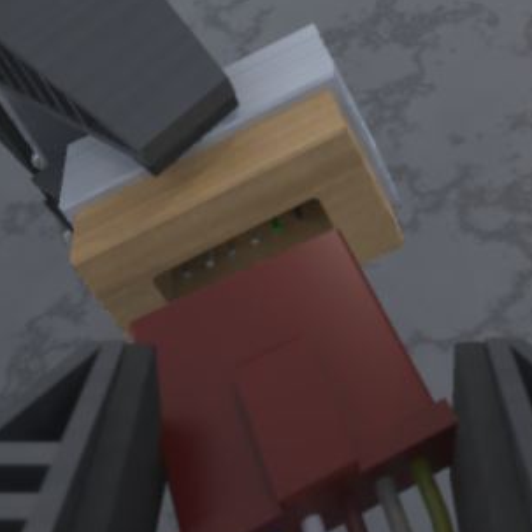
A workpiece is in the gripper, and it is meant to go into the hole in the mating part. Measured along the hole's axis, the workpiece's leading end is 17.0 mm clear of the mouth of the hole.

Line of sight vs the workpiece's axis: 53.3°

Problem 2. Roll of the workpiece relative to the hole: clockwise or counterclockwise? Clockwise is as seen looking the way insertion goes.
Clockwise

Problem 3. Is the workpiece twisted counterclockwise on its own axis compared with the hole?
No

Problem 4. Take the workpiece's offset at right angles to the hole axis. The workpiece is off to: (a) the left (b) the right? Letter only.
a

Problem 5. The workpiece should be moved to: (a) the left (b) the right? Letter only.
b
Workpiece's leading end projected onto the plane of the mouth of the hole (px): (225, 181)

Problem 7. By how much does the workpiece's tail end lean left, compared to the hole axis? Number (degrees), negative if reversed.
-10.8
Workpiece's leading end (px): (241, 288)

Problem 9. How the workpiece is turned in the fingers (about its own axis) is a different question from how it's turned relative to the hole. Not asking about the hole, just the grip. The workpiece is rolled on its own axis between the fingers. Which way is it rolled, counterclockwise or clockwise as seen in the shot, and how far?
Counterclockwise, 8.8°

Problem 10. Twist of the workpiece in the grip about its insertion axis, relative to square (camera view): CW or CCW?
CCW

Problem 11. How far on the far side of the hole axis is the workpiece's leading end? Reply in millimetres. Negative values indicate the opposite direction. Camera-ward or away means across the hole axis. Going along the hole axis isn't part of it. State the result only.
-11

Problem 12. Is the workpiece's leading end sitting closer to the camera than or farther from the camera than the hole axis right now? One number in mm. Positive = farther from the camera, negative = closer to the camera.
-11
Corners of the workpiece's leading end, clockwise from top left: (126, 320), (338, 224), (346, 260), (143, 354)
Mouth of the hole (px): (245, 255)
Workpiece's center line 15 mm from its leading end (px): (299, 436)

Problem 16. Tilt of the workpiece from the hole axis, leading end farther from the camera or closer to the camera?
Closer

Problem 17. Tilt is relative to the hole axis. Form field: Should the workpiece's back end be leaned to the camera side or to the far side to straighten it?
The back end should be leaned 10.1° to the camera side.
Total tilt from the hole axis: 14.7°
